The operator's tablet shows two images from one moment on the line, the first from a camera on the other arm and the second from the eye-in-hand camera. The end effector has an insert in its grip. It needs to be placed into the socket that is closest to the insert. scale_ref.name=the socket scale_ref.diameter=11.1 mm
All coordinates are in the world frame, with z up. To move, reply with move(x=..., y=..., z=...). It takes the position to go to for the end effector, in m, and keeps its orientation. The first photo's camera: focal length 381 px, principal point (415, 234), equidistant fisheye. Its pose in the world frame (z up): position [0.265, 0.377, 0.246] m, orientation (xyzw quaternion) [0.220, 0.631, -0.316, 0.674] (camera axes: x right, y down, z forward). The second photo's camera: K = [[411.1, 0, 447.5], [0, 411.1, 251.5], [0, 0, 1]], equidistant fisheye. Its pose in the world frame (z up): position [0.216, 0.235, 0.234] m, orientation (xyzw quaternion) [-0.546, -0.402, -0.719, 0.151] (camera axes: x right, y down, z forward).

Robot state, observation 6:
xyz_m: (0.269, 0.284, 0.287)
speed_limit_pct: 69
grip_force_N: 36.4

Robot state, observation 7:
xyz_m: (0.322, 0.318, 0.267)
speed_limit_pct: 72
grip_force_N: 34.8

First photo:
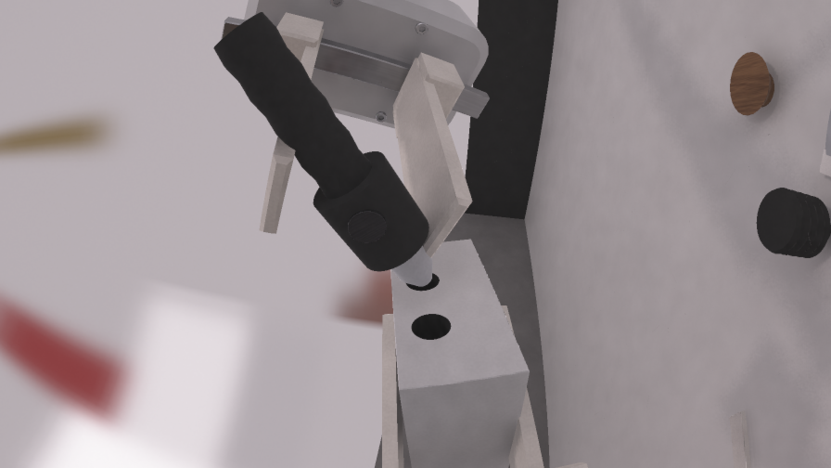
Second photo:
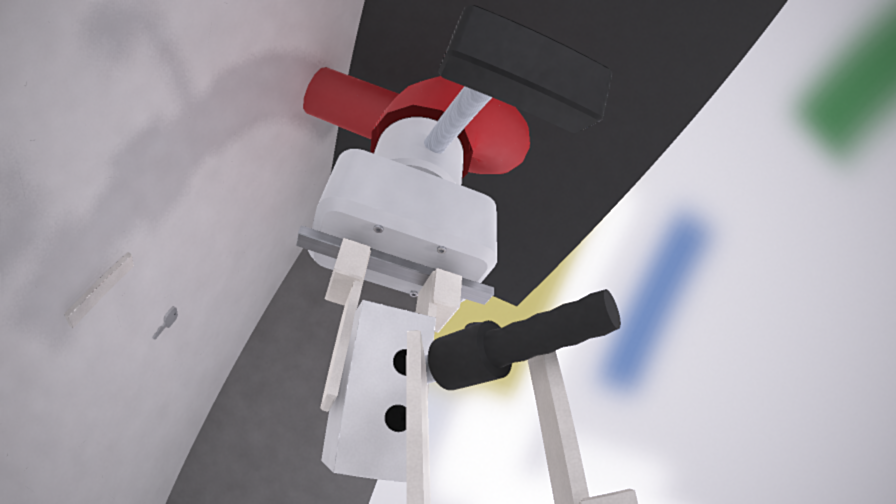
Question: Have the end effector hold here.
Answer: move(x=0.322, y=0.318, z=0.267)
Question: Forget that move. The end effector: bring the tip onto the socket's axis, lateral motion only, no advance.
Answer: move(x=0.320, y=0.323, z=0.265)
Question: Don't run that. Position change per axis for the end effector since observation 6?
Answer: (0.053, 0.034, -0.020)
